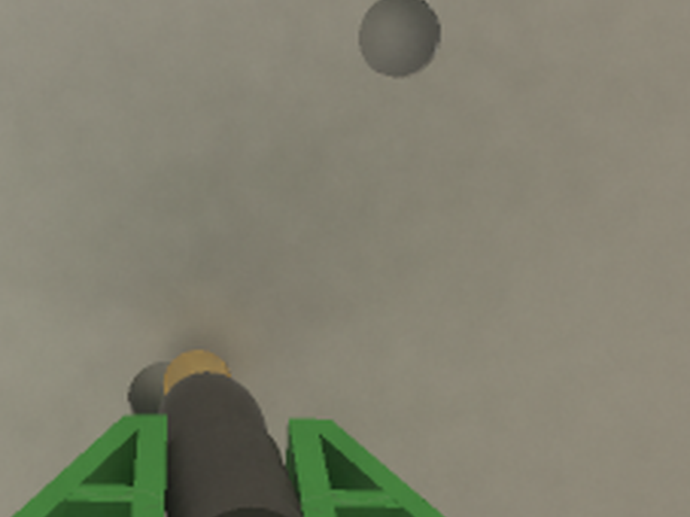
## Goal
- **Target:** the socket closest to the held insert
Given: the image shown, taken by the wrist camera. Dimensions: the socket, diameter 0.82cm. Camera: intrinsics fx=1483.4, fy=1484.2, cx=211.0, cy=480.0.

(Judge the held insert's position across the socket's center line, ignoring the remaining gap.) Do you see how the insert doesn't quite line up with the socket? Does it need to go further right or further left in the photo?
It needs to go further left.
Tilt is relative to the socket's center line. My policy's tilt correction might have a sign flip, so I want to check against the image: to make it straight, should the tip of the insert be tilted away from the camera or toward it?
The tip should be tilted away from the camera.
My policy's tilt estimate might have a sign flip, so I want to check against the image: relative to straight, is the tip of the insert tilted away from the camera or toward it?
The tip is tilted toward the camera.
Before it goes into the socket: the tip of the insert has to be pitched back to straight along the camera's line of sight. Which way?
Away from the lens
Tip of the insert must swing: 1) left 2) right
2
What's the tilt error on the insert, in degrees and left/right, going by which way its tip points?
4.6° left
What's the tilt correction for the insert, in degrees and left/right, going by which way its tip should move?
4.6° right
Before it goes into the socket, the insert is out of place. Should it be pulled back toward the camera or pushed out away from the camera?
Pushed out
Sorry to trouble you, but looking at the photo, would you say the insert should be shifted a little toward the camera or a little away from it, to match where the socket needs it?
away
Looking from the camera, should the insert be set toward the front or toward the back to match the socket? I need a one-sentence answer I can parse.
It should be set toward the back.
